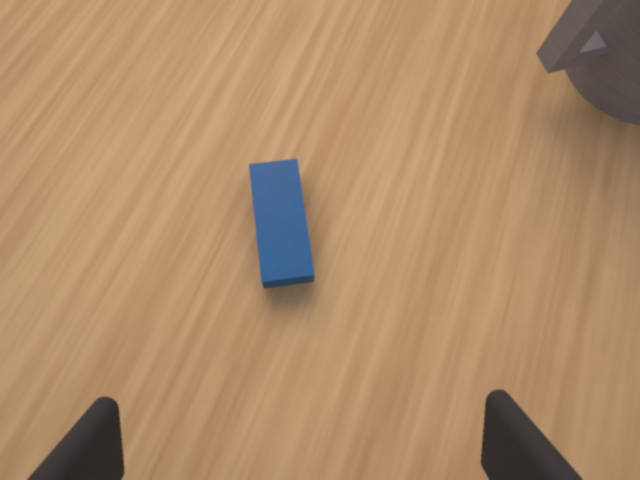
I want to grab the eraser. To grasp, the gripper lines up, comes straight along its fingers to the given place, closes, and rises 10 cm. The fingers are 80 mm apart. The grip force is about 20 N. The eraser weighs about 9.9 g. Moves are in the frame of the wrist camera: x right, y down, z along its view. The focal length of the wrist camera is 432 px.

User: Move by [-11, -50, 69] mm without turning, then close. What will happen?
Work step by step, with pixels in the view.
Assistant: Open fingertips: [175, 224] and [385, 223]
Their height above the table: 21 mm
Way in: clear.
Between the pads: nothing. They close 6 mm short of it.
Answer: The fingers miss it, and close on air.
